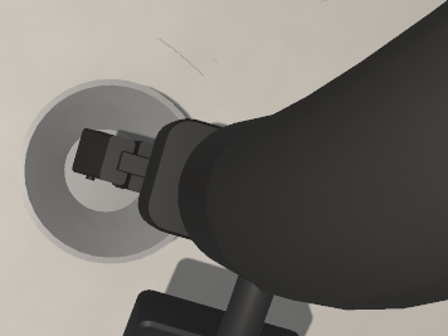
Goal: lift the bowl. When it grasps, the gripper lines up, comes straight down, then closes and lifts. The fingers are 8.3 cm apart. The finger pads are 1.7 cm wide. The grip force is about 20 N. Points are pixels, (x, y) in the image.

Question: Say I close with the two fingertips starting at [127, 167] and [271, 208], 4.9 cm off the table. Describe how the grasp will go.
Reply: The fingers miss it, and close on air.
